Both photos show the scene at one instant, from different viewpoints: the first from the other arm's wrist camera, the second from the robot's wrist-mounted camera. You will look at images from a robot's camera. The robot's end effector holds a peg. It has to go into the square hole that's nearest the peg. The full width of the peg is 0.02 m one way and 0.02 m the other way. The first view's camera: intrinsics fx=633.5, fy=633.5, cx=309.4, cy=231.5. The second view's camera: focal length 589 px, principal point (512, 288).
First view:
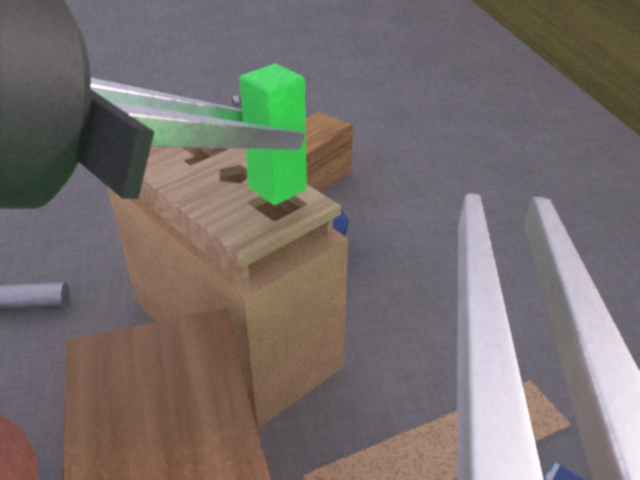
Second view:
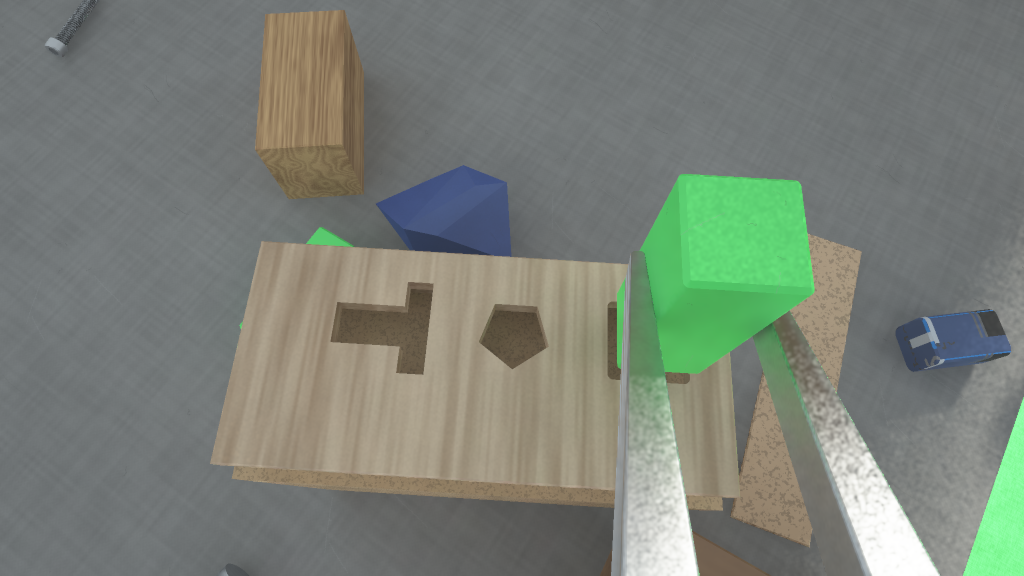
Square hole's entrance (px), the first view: (277, 203)
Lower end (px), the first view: (277, 189)
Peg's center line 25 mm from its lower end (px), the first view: (275, 142)
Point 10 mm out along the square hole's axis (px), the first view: (276, 186)
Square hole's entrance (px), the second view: (647, 341)
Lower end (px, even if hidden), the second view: (657, 332)
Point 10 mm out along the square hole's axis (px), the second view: (657, 330)
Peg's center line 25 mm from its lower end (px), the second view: (686, 298)
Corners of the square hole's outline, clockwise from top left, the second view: (607, 301), (686, 305), (690, 384), (607, 379)
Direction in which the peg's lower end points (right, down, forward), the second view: [-0.01, 0.35, 0.94]
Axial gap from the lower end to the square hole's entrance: 8.1 mm
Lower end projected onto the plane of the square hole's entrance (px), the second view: (649, 341)
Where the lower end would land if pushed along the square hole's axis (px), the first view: (278, 203)
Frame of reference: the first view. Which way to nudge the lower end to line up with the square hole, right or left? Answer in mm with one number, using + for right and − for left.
-0.4
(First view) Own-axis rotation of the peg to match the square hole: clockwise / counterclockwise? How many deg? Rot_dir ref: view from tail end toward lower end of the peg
0.0 deg
